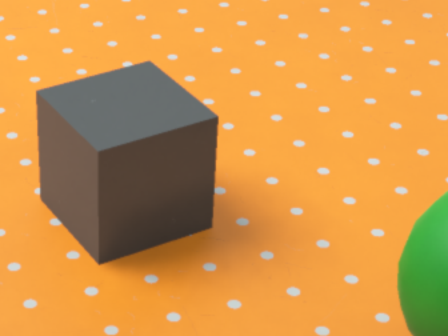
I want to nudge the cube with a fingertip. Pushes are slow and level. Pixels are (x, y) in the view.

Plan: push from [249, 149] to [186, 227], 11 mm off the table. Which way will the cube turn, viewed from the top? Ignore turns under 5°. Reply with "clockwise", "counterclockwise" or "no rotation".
clockwise
